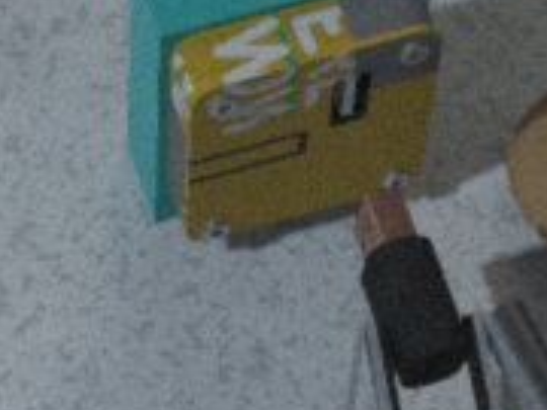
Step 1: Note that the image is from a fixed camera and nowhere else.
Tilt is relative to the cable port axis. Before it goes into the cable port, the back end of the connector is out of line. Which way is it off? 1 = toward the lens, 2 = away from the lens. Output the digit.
2
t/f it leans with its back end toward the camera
false
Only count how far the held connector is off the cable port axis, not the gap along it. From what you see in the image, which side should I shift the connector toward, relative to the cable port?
The right
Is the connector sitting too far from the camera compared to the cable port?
Yes
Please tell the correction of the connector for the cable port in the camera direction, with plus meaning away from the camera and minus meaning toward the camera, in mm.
-2.0 mm
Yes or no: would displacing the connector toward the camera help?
Yes
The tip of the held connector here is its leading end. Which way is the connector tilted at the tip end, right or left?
Right
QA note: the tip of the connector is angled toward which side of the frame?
Right
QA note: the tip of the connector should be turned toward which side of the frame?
Left
